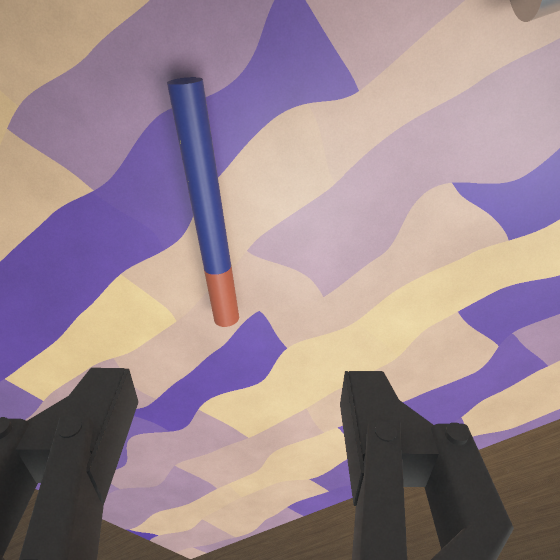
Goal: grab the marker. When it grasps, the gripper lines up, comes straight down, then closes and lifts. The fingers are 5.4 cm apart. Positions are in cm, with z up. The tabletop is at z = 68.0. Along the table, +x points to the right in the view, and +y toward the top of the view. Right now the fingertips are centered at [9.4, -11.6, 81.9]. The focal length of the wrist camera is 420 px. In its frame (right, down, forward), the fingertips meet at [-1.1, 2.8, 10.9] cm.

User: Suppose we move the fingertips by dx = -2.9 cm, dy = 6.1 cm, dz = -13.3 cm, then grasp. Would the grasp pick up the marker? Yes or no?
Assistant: No

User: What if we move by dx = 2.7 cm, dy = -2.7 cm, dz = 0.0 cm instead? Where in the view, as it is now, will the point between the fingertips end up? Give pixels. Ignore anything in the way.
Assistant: [334, 447]

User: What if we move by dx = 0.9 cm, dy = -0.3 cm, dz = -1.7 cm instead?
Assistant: [274, 347]

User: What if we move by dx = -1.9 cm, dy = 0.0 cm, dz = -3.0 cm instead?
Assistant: [186, 311]

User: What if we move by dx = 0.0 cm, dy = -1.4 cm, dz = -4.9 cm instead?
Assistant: [251, 307]

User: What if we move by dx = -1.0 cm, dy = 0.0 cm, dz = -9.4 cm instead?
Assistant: [234, 219]

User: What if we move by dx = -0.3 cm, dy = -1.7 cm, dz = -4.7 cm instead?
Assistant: [243, 318]

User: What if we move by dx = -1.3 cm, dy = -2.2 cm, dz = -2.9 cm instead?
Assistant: [212, 361]
